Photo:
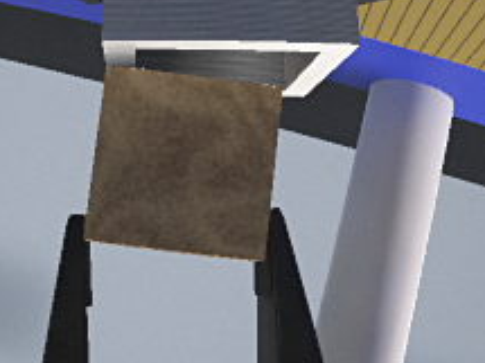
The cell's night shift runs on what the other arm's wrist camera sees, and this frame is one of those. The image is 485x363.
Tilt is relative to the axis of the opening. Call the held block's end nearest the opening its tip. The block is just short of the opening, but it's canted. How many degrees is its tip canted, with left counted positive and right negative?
-7°
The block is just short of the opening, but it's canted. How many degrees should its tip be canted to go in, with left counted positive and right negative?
+7°
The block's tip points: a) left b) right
b
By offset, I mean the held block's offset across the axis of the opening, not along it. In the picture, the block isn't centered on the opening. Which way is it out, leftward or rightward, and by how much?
Leftward, 5 mm
